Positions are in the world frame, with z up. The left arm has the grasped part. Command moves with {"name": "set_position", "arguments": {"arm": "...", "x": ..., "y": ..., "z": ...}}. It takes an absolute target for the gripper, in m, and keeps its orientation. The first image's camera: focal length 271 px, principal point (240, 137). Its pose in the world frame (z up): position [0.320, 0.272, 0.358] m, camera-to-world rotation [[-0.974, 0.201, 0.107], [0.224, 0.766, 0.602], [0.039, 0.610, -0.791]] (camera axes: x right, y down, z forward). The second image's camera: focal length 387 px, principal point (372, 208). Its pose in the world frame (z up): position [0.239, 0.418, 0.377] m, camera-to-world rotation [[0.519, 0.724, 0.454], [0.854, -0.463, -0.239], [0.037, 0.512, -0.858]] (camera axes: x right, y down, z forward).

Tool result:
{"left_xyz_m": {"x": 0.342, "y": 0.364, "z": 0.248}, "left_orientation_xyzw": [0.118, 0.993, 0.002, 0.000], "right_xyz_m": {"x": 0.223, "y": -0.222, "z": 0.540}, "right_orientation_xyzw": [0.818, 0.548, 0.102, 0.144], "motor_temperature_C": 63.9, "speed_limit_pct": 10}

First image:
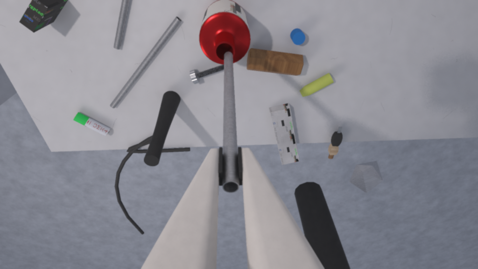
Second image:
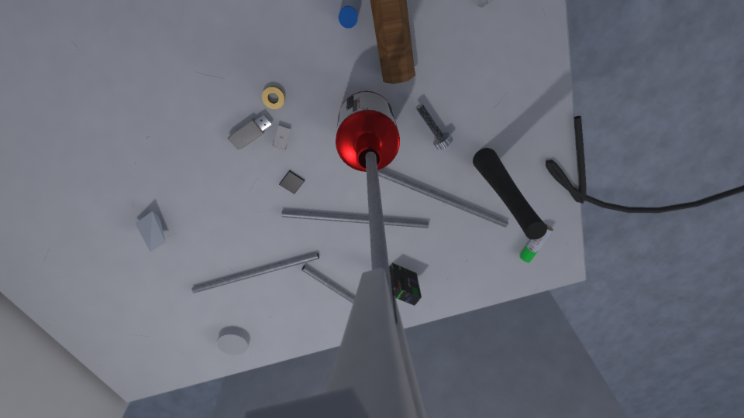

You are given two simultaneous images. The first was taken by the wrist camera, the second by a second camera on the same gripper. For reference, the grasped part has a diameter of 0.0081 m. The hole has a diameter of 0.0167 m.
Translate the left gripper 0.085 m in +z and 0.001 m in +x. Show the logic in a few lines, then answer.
Now at {"x": 0.342, "y": 0.364, "z": 0.248}
Move by {"x": 0.001, "y": 0.000, "z": 0.085}
x: 0.342 + 0.001 = 0.343
y: 0.364 + 0.000 = 0.364
z: 0.248 + 0.085 = 0.333
Answer: {"name": "set_position", "arguments": {"arm": "left", "x": 0.343, "y": 0.364, "z": 0.333}}
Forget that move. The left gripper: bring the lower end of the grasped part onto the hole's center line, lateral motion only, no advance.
{"name": "set_position", "arguments": {"arm": "left", "x": 0.345, "y": 0.361, "z": 0.248}}
